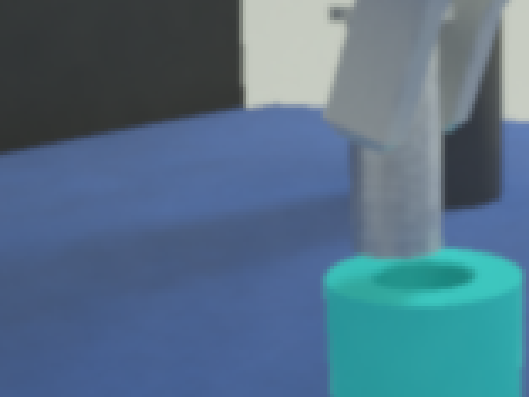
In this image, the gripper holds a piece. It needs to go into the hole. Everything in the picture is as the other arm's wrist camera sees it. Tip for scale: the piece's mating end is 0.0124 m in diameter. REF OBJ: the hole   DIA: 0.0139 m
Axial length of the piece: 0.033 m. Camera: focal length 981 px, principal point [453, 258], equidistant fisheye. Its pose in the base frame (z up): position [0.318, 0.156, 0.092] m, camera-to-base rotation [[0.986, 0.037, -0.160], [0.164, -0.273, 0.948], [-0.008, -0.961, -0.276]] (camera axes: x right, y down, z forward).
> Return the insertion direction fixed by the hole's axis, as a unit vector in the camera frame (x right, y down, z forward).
[0.01, 0.96, 0.28]
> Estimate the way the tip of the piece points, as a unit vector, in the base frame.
[0.00, 0.00, -1.00]
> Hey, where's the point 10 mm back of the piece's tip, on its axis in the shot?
[395, 175]
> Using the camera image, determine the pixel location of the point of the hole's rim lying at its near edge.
[424, 289]
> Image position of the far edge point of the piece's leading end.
[397, 235]
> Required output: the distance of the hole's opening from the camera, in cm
13.7 cm
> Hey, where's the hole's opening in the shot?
[423, 274]
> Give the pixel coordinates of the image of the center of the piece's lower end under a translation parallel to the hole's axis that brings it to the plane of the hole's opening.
[398, 277]
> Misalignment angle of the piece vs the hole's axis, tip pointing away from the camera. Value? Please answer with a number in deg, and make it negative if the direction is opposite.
0.0
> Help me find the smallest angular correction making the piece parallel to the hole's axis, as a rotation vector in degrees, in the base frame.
[0, 0, 0]
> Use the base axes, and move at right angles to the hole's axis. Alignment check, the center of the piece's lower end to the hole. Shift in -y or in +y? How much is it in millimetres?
+y, 1.7 mm
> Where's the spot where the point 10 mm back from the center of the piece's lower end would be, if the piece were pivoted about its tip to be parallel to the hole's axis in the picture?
[395, 175]
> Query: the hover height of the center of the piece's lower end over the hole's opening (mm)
4.4 mm
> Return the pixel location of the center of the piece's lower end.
[397, 246]
